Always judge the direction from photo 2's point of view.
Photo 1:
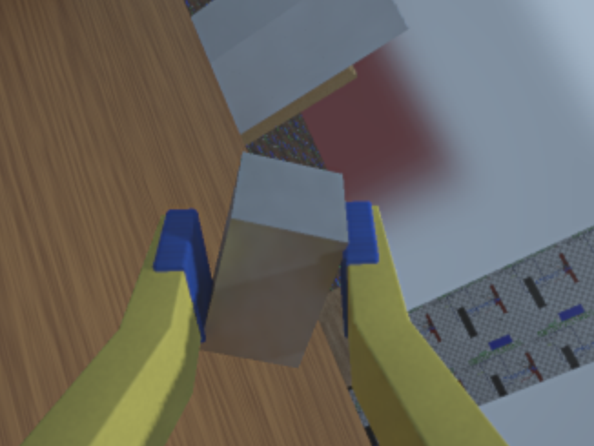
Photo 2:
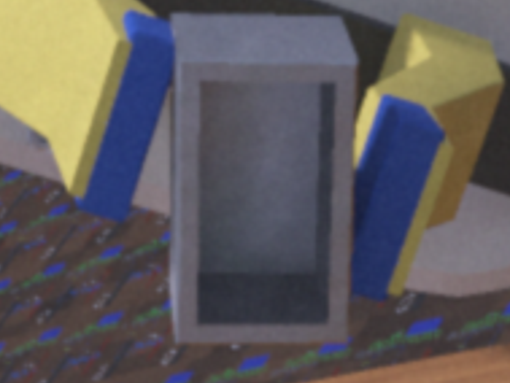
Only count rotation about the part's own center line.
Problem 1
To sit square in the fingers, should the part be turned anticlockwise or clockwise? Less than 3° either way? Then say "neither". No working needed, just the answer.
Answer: Clockwise

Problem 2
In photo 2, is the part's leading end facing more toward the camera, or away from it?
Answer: Toward
